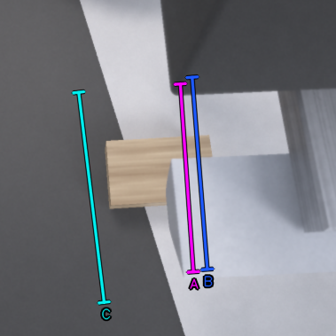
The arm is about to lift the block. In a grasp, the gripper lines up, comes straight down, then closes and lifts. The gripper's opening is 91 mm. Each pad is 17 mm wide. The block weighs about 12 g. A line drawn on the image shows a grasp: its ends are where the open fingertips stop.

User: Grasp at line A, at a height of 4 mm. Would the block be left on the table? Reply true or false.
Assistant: false
